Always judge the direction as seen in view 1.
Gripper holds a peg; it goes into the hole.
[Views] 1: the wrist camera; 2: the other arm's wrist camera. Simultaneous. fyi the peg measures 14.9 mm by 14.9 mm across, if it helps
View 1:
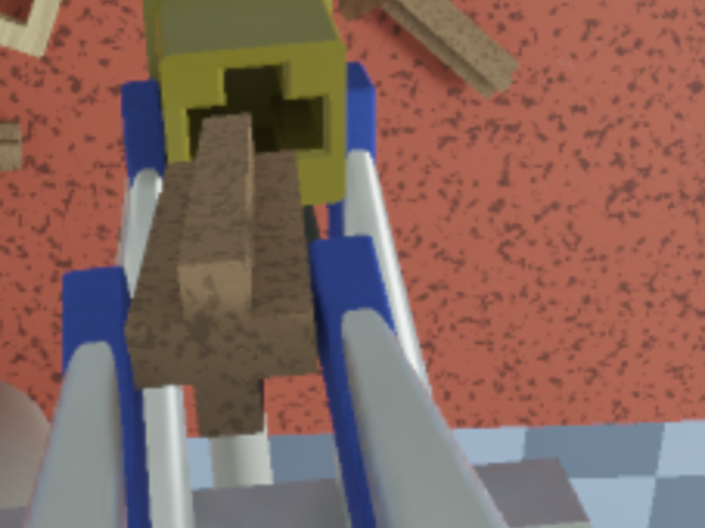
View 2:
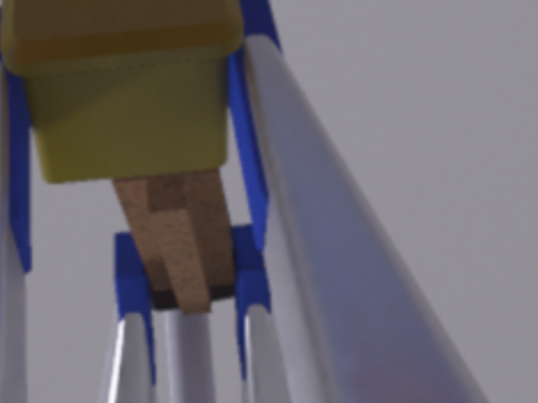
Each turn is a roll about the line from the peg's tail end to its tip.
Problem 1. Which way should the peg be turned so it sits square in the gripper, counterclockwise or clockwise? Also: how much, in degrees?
0°
